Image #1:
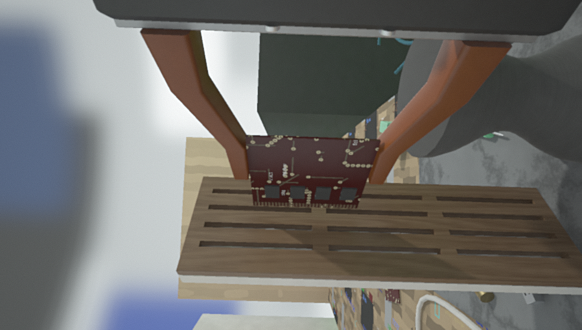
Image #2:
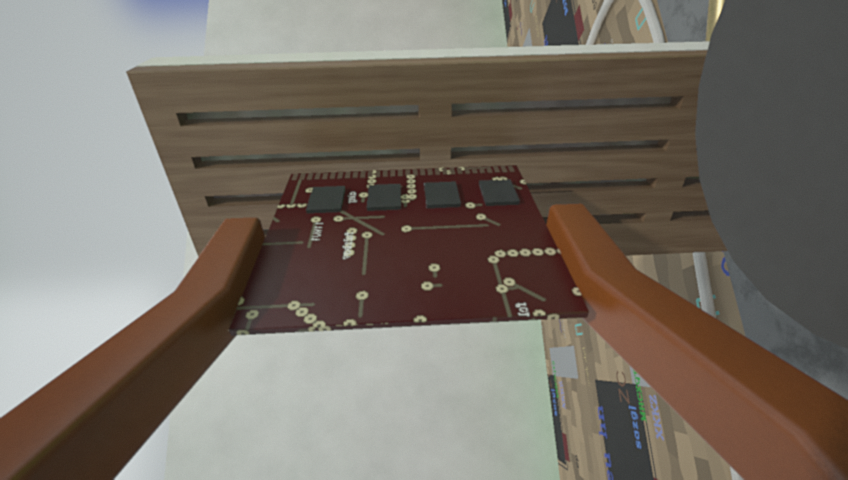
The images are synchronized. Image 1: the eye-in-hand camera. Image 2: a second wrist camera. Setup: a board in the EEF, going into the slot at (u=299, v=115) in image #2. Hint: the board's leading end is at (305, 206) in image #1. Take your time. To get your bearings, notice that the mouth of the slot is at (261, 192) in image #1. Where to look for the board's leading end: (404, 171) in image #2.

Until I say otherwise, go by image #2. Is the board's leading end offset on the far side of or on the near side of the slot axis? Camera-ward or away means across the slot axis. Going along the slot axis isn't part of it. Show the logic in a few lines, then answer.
Image #2: leading end at (404, 171), slot at (299, 115)
Image #1: leading end at (305, 206), slot at (261, 192)
Let g be the gap along the axis, d the offset away from image #2's camera, and s the offset to the right in image #2
s ≈ 30.1 mm
In image #2 it looks -1.2 mm out along the axis: 0.38 g + 0.88 d - 0.3 s = -1.2
In image #1 it looks -9.9 mm out along the axis: 0.61 g - 0.72 d - 0.33 s = -9.9
Solving: g = 7.0 mm, d = 5.9 mm
=> far side

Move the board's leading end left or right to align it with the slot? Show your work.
Leading end at (404, 171), slot at (299, 115)
Gap along the axis ≈ 6.8 mm
Pushed straight in, it lands at (404, 161)
Its miss has a component of 111.5 px right
Scale that way ≈ 3.7 px/mm
Offset = 111.5 / 3.7 = 30.1 mm
=> left

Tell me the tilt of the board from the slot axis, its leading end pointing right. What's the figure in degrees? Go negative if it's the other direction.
0

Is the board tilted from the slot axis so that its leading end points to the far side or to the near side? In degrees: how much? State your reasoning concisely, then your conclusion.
If it were straight, the board would be seen about 26° from end-on
It's seen about 28° from end-on
Its back end leans 28 - 26 = 2° to the far side, so its leading end points to the near side
=> 2° to the near side

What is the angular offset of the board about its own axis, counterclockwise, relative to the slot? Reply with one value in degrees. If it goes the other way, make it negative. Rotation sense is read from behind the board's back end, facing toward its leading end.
0
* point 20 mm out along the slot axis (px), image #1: (260, 171)
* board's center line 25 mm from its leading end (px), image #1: (308, 179)
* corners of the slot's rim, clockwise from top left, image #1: (213, 188), (311, 191), (311, 196), (211, 193)
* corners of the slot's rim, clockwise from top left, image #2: (175, 112), (419, 104), (419, 118), (180, 126)
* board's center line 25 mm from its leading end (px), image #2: (407, 222)
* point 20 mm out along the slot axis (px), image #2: (284, 145)
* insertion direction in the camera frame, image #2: [-0.06, -0.57, 0.82]
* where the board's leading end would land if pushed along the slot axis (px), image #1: (304, 212)
